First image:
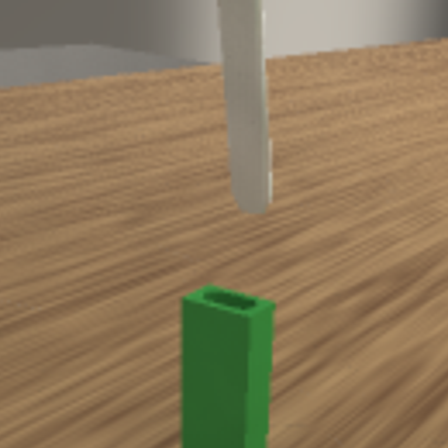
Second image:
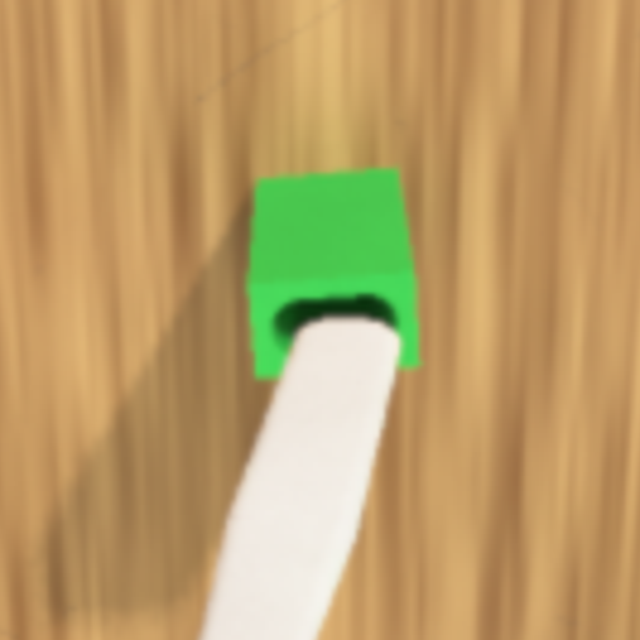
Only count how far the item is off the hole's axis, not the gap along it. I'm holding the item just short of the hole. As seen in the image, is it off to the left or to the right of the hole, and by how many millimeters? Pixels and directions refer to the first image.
To the right, 5 mm
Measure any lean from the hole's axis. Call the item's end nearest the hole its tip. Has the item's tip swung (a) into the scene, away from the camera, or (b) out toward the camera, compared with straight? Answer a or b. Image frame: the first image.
b
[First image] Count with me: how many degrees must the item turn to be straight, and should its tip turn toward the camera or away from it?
3.6 degrees, away from the camera.
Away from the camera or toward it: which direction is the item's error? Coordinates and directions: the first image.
Away from the camera.
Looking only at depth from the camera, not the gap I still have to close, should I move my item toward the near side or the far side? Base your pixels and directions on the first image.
Toward the near side.
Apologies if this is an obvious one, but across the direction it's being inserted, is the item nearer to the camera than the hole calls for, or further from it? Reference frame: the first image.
further
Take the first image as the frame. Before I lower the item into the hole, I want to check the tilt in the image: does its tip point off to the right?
Yes
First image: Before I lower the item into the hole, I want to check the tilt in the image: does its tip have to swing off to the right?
No
